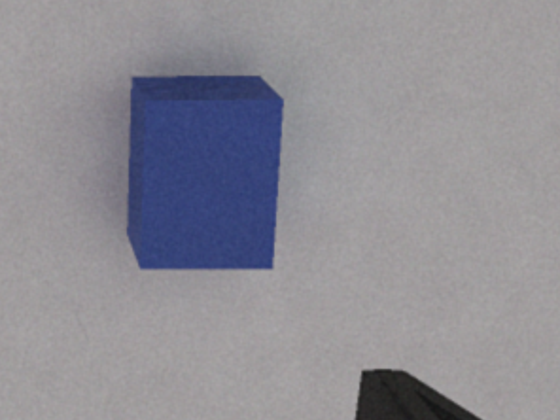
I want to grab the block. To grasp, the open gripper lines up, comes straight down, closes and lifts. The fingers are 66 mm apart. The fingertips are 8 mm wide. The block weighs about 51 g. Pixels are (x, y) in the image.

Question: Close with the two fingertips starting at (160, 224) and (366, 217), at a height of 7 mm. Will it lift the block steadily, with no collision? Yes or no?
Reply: No
